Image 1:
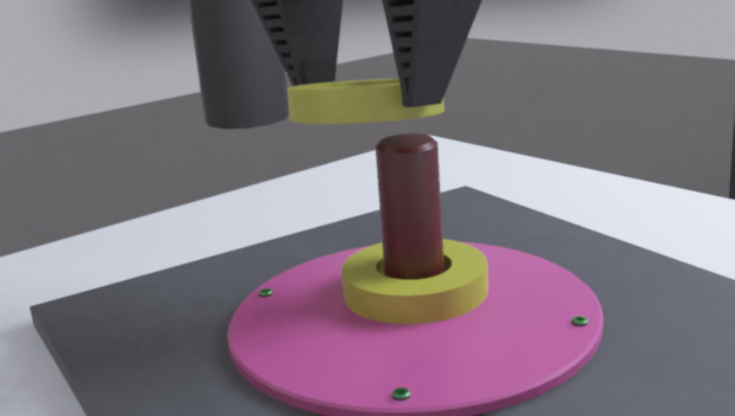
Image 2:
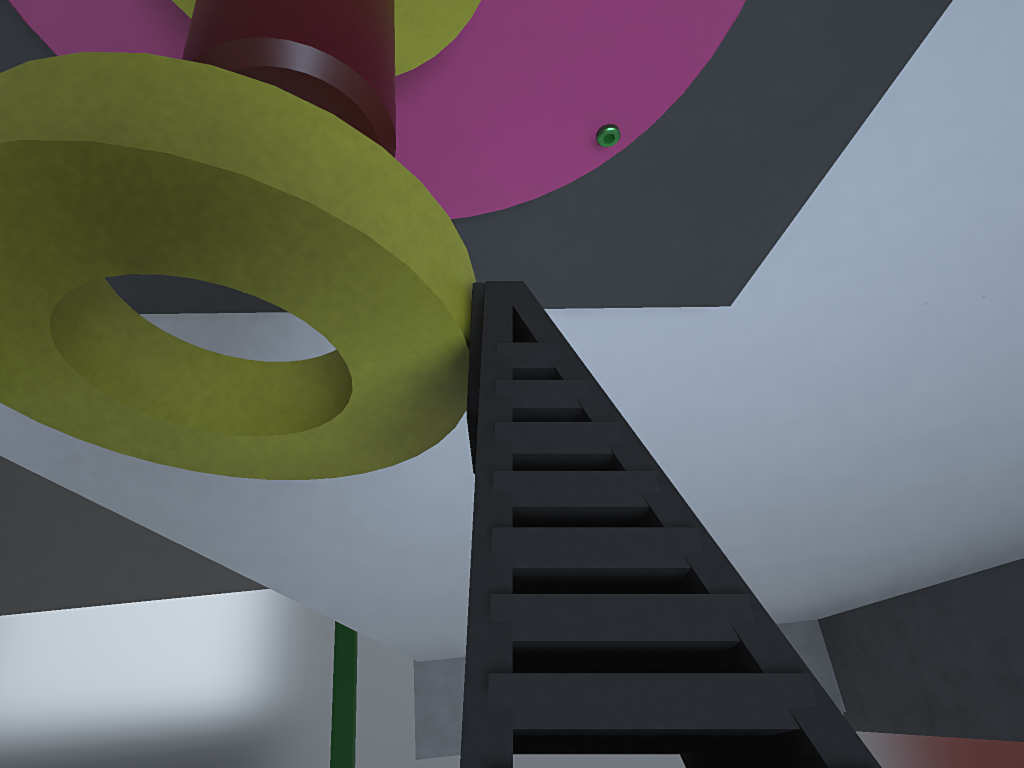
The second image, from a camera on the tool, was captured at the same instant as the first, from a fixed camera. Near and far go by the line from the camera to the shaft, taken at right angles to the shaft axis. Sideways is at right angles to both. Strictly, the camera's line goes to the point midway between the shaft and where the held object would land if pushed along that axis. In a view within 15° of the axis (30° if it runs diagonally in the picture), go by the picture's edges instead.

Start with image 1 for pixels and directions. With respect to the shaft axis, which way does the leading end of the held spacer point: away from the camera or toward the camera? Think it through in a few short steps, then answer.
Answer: If it were straight, the held spacer would be seen about 77° from end-on
It's seen about 85° from end-on
Its back end leans 85 - 77 = 8° away from the camera, so its leading end points toward the camera
So: Toward
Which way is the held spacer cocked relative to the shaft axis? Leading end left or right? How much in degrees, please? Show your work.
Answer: Leading end at [366, 115]
10 mm back along its center line: [365, 88]
If it were straight, that would be at [364, 88]
The difference has a component of 0.4 px right
At about 2.73 px/mm, that's 0.4 / 2.73 = 0.1 mm
Its back end leans asin(0.1 / 10) = 1° that way, so its leading end points left
So: Left, 1 degree
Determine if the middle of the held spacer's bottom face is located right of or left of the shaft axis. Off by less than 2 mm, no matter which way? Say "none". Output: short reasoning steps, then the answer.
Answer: Leading end at [366, 115], shaft at [406, 140]
Gap along the axis ≈ 10.5 mm
Pushed straight on, it lands at [369, 143]
Its miss has a component of 37.2 px left
Scale that way ≈ 2.68 px/mm
Offset = 37.2 / 2.68 = 13.9 mm
So: Left
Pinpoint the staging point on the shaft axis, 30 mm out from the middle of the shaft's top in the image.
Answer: [401, 59]
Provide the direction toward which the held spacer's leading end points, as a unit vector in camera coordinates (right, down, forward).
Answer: [0.06, 0.98, 0.19]
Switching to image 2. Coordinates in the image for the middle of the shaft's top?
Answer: [289, 148]
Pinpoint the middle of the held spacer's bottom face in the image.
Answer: [238, 288]
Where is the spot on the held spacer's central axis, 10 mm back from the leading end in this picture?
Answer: [216, 356]
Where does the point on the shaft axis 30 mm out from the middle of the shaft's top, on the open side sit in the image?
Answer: [265, 384]
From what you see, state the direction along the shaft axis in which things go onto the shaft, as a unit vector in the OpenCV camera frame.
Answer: [-0.10, -0.88, 0.47]
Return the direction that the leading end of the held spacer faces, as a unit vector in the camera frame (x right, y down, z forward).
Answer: [0.00, -0.83, 0.55]
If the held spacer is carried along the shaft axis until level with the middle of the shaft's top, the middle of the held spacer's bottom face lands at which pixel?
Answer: [247, 222]
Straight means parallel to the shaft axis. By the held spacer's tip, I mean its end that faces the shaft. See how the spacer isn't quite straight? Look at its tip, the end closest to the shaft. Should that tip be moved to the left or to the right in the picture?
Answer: Left
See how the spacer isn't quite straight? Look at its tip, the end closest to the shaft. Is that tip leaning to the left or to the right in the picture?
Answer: Right
